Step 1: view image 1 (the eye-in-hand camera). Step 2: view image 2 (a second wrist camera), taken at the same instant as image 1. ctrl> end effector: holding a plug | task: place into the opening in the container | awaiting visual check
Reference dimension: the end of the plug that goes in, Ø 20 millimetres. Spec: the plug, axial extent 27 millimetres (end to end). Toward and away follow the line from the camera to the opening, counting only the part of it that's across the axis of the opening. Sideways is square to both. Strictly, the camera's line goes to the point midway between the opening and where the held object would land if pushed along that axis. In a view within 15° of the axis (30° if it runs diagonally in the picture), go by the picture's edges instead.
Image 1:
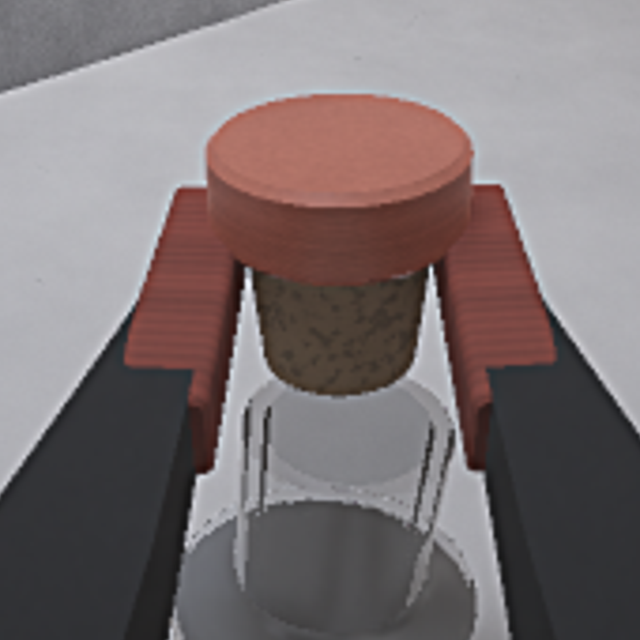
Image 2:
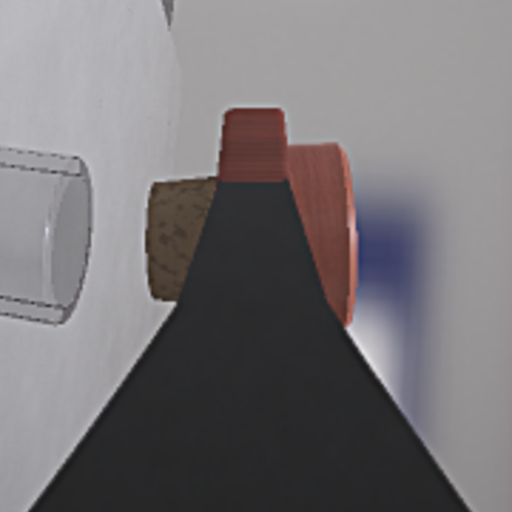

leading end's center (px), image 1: (340, 350)
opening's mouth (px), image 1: (349, 425)
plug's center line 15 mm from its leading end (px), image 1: (339, 240)
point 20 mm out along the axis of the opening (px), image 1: (366, 299)
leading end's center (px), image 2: (154, 241)
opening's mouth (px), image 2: (71, 241)
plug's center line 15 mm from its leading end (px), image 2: (258, 240)
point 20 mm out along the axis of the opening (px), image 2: (204, 257)
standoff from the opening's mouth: 13 mm
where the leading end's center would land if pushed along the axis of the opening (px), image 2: (70, 230)
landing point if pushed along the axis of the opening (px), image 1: (330, 428)
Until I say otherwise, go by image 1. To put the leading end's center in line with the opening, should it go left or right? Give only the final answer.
right
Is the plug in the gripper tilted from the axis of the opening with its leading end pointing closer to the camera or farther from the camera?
closer
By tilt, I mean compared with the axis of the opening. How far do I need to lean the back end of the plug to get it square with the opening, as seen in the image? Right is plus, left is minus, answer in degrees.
5°
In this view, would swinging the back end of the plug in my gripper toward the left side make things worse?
Yes
